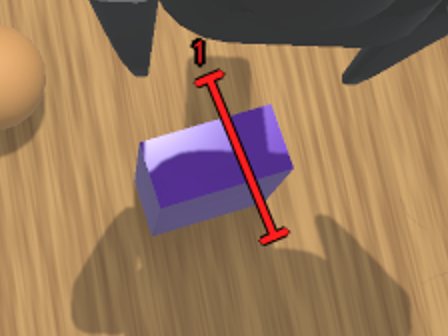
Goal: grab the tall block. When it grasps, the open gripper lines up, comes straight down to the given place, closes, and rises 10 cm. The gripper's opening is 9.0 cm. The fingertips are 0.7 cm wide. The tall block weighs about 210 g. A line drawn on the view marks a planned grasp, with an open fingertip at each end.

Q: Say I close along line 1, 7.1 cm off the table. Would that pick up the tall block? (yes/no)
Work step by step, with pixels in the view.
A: Open fingertips: (209, 78) and (274, 236)
Way in: clear.
The fingers overlap it by 2.8 cm from their tips.
Width at the pads: 3.4 cm
Once gripped, the pads press on it head-on.
Weight: about 210 g
Center of mass: (206, 175), 1.7 cm horizontally from the middle of where it's gripped
The pads can hold that.
Answer: yes
